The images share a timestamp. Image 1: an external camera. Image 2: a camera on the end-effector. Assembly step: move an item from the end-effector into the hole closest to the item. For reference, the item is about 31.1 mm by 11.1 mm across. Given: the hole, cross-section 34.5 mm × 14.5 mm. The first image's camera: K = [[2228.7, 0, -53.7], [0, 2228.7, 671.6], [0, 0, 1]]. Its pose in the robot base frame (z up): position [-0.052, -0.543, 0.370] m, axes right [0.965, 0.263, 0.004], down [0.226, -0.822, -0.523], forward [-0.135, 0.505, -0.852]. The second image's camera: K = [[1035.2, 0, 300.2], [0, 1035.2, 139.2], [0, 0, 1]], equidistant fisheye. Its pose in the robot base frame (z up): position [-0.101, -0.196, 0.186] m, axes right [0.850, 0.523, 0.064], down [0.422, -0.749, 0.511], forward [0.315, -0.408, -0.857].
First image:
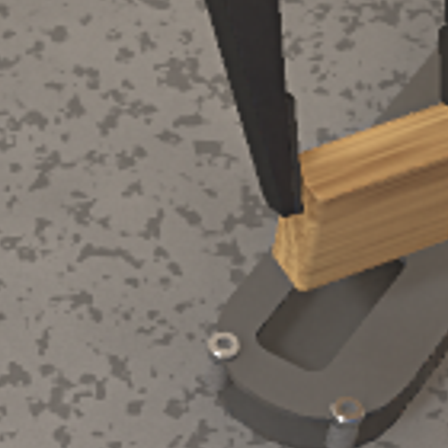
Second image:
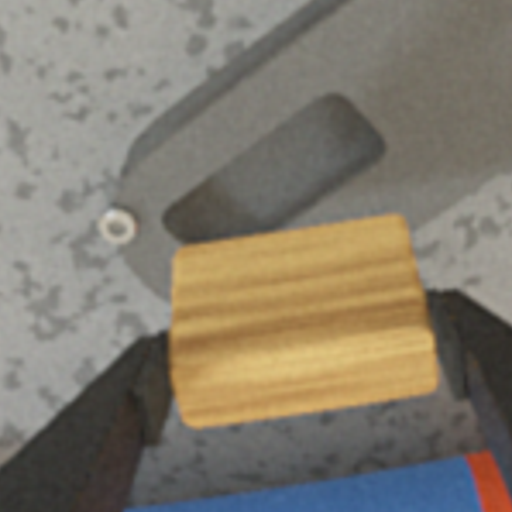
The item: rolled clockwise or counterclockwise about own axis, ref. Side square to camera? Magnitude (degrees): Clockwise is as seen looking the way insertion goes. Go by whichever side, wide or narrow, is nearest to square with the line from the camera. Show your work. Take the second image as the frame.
Across its leading end, its midline runs from [180, 279] to [408, 244]
Square to the camera, that would run from [179, 273] to [408, 250]
So it's rolled about 4° counterclockwise
So: 4 degrees counterclockwise
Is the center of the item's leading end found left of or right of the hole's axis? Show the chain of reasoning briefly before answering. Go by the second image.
Leading end at [294, 262], hole at [272, 185]
Gap along the axis ≈ 16.0 mm
Pushed straight in, it lands at [287, 196]
Its miss has a component of 14.4 px right
Scale that way ≈ 6.83 px/mm
Offset = 14.4 / 6.83 = 2.1 mm
So: right
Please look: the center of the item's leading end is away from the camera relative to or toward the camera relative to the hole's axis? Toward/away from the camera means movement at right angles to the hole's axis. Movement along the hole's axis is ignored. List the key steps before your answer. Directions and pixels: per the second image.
The second image: leading end at [294, 262], hole at [272, 185]
The first image: leading end at [361, 244], hole at [331, 299]
Let g be the gap along the axis, d the offset away from the second image's camera, and s the offset to the right in the second image
s ≈ 2.1 mm
In the second image it looks 10.6 mm out along the axis: 0.55 g + 0.83 d - 0.01 s = 10.6
In the first image it looks 10.3 mm out along the axis: 0.67 g - 0.61 d + 0.42 s = 10.3
Solving: g = 16.0 mm, d = 2.2 mm
So: away
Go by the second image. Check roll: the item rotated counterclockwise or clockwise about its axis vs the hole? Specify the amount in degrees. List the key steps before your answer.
Across its leading end, its midline runs from [180, 279] to [408, 244]
Matched to the hole, that would run from [207, 320] to [387, 199]
So it's rolled about 30° clockwise
So: 30 degrees clockwise
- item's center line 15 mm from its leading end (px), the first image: [376, 183]
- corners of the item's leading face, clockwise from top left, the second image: [171, 247], [404, 210], [411, 275], [189, 310]
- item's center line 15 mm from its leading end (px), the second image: [301, 336]
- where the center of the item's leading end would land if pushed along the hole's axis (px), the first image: [347, 304]
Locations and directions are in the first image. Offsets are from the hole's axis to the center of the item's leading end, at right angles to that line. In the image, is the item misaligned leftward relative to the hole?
No
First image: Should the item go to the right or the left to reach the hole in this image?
The left
